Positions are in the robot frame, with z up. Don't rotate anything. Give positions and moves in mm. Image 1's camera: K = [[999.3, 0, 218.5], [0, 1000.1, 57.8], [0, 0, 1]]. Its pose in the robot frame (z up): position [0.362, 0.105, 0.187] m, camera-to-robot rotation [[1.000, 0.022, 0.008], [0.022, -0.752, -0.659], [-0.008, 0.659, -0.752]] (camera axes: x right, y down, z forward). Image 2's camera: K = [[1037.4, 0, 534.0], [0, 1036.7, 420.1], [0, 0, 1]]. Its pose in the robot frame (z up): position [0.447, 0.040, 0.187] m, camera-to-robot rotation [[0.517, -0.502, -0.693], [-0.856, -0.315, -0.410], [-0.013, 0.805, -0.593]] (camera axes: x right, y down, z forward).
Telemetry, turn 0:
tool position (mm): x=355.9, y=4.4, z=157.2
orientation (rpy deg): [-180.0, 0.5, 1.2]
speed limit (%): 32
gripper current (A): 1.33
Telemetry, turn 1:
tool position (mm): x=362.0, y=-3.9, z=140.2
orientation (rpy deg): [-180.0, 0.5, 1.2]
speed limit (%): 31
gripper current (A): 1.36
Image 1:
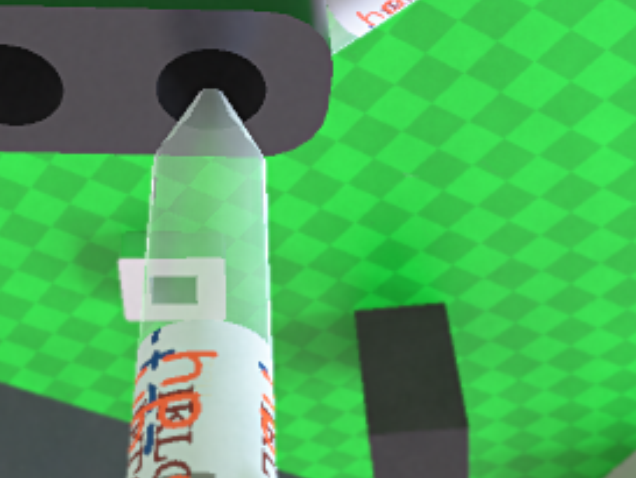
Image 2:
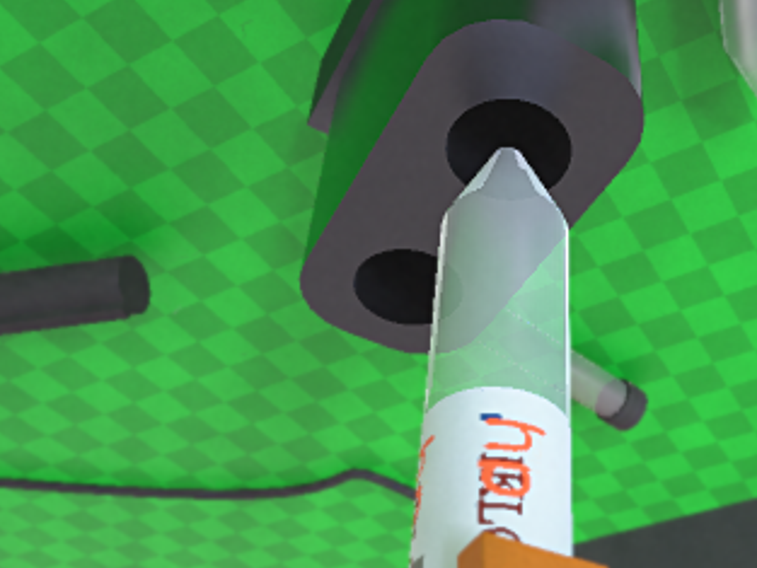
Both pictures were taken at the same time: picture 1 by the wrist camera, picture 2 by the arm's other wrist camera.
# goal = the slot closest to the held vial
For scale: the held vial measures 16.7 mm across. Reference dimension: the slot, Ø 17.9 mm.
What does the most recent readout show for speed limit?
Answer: 31%

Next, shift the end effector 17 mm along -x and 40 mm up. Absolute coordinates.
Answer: x=345.0, y=-3.9, z=180.2

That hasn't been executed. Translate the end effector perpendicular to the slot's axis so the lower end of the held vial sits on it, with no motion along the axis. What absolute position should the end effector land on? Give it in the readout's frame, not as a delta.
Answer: x=362.0, y=-4.0, z=140.2
